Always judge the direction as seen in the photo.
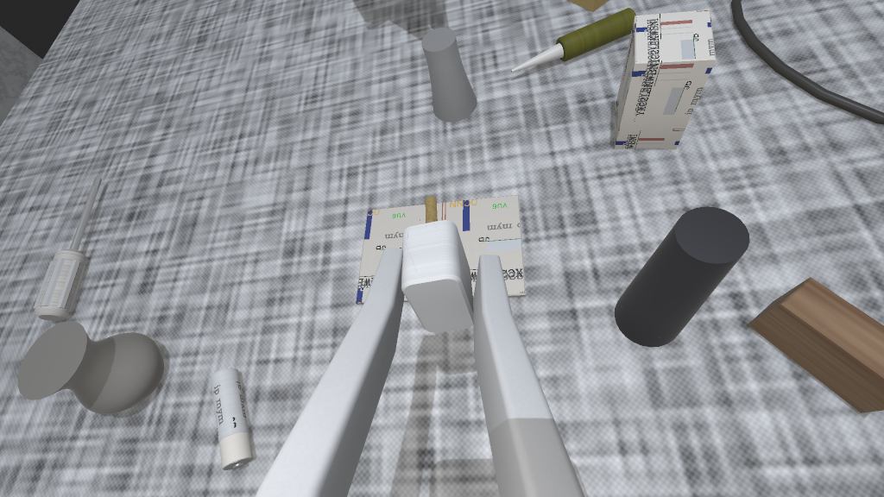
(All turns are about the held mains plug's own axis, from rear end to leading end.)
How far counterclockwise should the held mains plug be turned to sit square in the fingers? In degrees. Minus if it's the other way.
-15.8
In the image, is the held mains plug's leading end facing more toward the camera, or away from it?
Away
